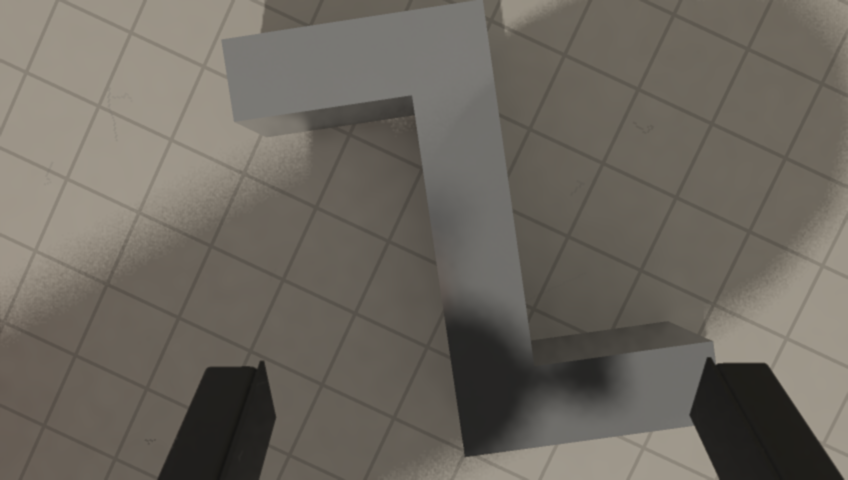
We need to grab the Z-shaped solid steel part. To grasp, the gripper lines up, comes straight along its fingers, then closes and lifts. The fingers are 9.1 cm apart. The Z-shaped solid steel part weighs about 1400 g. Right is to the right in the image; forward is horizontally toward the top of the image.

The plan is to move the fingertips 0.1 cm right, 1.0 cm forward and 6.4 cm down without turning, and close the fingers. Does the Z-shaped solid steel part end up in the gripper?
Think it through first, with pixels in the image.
Open fingertips: (327, 300) and (613, 298)
Their height above the table: 1.2 cm
Way in: a finger hits the Z-shaped solid steel part at (638, 386).
Answer: No.
